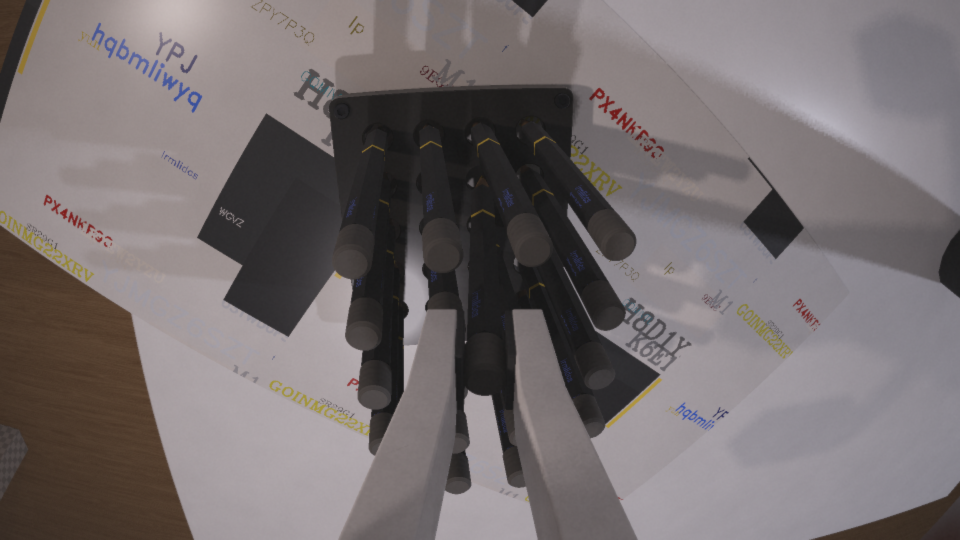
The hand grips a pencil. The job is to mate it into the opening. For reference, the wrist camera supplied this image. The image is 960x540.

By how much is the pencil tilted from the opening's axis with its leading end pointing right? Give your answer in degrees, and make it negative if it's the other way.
6

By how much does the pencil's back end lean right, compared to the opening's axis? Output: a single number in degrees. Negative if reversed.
-6
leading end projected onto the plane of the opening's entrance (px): (480, 173)
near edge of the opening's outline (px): (476, 167)
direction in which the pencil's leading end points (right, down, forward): [0.00, -0.50, 0.87]

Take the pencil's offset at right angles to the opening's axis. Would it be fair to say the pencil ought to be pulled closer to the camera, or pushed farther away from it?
pushed

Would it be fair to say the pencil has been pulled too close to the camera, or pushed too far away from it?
pulled
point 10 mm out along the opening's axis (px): (483, 187)
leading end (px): (482, 176)
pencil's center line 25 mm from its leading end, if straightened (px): (489, 197)

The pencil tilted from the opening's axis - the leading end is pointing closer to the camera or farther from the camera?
farther

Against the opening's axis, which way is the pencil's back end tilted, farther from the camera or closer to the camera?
closer
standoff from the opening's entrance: 4 mm
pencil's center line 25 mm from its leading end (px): (482, 197)
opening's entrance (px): (480, 179)
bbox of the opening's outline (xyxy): [466, 166, 494, 193]
